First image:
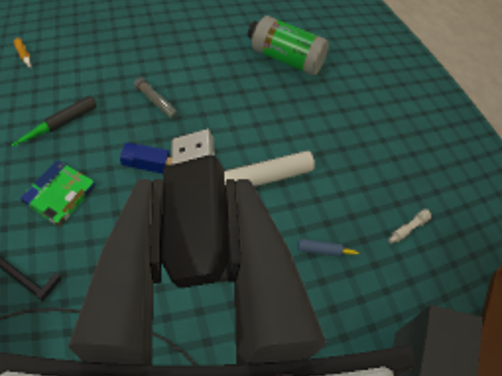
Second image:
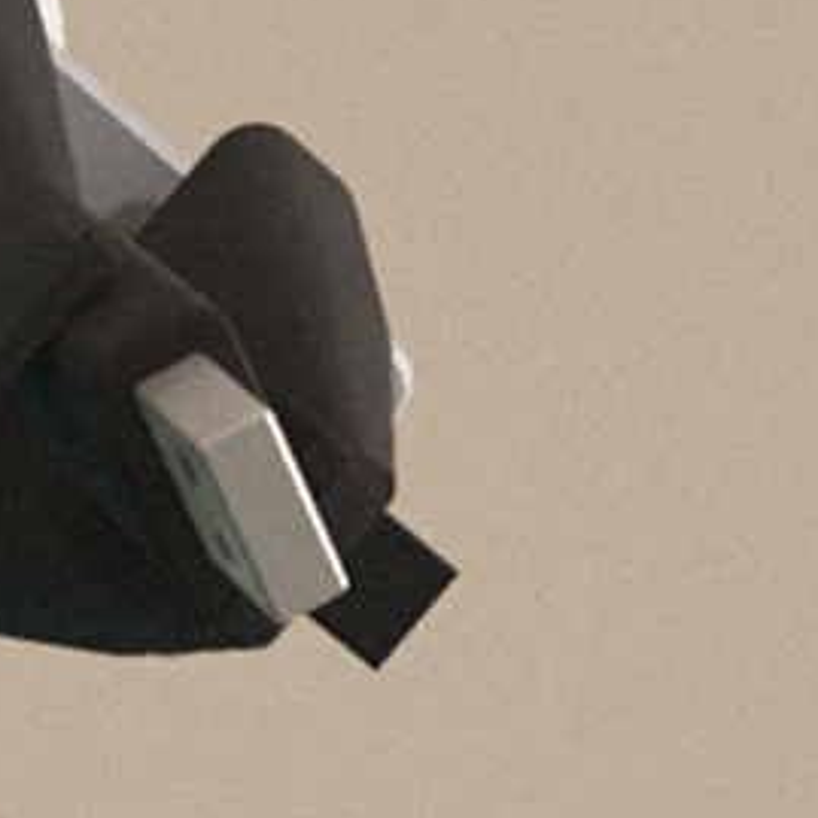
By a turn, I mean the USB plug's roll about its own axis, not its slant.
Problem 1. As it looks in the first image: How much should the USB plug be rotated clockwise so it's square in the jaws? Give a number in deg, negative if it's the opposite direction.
23

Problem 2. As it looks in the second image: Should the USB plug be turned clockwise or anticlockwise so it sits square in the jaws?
anticlockwise
